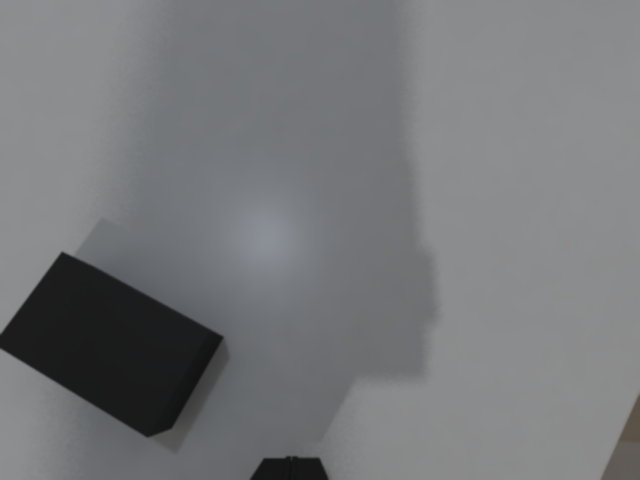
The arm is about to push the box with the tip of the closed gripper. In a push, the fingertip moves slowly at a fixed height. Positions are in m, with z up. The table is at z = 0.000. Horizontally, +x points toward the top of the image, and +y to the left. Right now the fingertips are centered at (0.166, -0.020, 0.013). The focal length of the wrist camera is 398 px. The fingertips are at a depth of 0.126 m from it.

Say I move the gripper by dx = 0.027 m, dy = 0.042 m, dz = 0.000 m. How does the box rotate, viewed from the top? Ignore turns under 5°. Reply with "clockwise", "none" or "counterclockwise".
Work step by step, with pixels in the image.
The push goes from (292, 471) to (168, 381).
In the image, it goes mostly left.
The center of mass is at (116, 340).
The push's line passes through the center of mass.
Pushing left, through the center of mass, slides it with almost no turn.
Answer: none

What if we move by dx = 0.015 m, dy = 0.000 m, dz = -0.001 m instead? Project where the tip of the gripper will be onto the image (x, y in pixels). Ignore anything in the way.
(293, 420)
